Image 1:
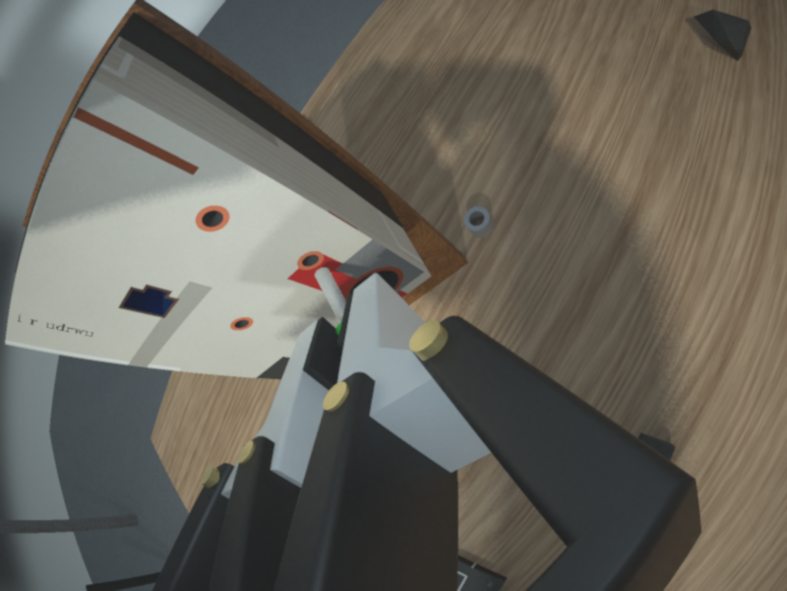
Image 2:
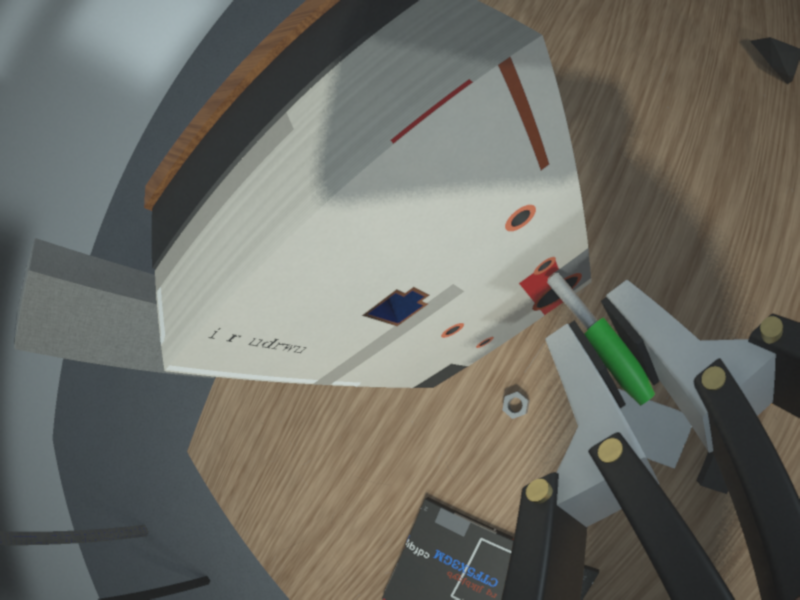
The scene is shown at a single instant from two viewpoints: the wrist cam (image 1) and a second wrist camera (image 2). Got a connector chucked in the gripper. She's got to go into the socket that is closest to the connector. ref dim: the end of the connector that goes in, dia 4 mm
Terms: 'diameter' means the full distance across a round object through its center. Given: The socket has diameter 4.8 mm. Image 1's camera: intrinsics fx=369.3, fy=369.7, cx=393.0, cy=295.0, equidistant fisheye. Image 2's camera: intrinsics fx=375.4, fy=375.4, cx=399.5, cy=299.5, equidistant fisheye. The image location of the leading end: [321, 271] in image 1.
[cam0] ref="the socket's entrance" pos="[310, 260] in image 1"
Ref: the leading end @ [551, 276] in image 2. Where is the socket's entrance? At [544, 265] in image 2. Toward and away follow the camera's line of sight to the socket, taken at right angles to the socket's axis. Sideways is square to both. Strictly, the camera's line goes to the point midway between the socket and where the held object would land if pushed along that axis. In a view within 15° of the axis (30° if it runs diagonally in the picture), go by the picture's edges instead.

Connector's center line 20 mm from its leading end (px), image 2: [597, 332]
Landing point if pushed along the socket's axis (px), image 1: [317, 263]
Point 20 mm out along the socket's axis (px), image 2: [586, 326]
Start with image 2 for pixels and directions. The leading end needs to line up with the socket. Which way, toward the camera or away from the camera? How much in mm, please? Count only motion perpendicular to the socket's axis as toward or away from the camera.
3 mm toward
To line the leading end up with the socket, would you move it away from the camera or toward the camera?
Toward
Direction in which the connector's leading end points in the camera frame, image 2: [-0.49, -0.74, 0.46]
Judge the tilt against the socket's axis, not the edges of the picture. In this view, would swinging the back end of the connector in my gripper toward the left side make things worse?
No
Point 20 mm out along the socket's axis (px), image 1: [335, 323]
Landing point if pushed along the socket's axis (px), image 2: [546, 268]
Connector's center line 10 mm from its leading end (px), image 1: [336, 299]
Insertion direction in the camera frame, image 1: [-0.41, -0.80, 0.44]
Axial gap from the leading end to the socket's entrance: 3 mm
